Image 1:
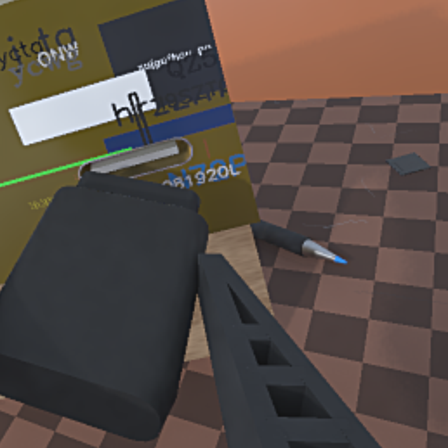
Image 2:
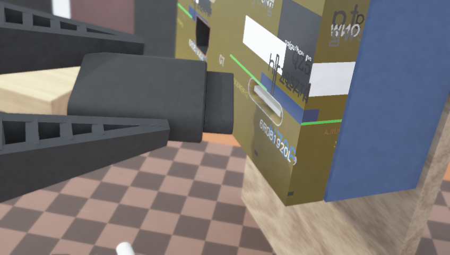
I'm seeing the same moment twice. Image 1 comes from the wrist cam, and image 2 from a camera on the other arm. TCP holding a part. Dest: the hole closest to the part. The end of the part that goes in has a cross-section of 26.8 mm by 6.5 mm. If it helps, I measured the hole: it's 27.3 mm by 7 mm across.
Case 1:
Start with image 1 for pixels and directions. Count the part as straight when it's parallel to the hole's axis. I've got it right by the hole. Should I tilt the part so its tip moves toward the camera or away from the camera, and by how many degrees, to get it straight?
Tip away from the camera, 3°

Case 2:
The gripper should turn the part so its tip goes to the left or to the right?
So the tip goes to the left.

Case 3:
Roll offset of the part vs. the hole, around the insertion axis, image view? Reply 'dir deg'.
cw 18

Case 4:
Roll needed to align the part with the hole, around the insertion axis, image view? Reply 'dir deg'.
ccw 18

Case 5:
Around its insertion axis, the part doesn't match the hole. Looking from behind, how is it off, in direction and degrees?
Clockwise by 18°
